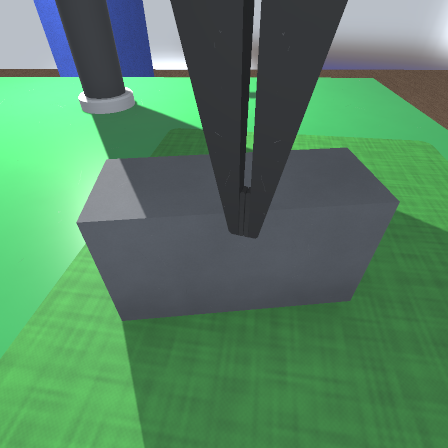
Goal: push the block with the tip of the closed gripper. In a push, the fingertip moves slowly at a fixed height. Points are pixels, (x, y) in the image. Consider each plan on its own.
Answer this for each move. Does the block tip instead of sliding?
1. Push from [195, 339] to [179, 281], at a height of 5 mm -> No.
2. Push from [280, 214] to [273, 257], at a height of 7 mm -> No.
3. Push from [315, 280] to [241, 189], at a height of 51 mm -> No.
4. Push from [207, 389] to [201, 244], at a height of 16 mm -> No.
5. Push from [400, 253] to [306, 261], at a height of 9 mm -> No.
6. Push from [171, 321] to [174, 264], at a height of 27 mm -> No.
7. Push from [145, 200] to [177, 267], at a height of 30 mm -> No.
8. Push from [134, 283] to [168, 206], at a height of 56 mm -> No.
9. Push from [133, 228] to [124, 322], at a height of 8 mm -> No.
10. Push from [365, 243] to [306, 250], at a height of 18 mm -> No.
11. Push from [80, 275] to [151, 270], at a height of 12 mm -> No.
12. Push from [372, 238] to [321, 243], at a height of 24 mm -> No.
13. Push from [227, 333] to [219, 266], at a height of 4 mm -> No.
